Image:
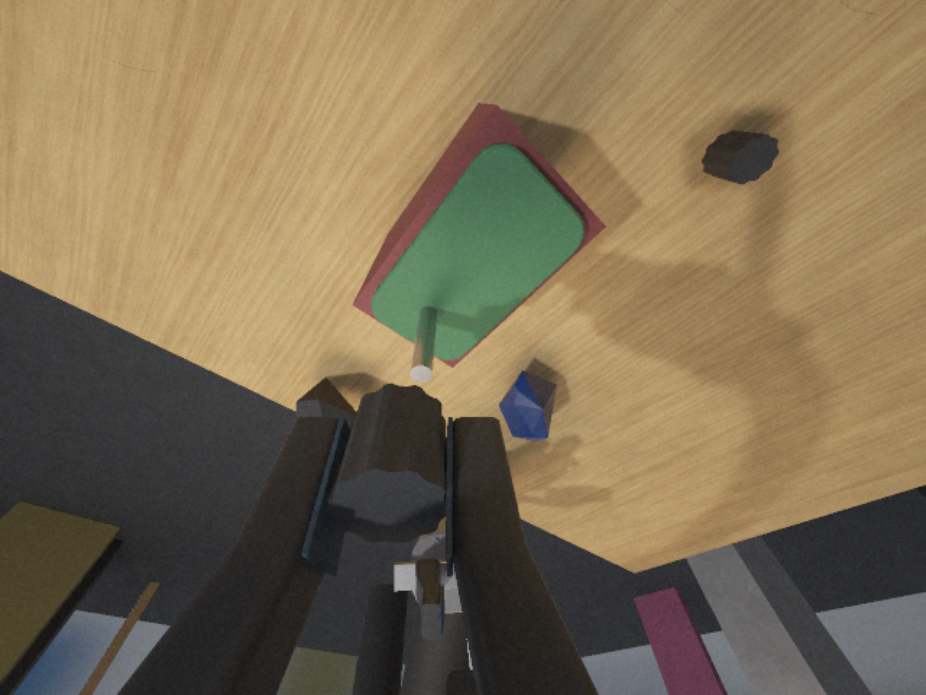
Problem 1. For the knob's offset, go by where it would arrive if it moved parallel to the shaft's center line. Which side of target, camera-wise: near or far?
Near.
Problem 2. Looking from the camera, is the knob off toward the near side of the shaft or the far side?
Near side
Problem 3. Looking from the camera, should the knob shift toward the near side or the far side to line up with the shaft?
Far side
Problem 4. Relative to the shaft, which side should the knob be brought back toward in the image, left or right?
Right
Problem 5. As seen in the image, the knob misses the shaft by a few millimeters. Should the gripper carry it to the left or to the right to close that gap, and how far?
To the right, 4 mm
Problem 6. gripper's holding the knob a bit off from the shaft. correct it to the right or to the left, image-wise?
to the right
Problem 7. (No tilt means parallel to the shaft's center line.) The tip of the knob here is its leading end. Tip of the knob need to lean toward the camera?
Yes
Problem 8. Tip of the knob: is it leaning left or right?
Left.
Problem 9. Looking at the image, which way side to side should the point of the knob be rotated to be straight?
Right
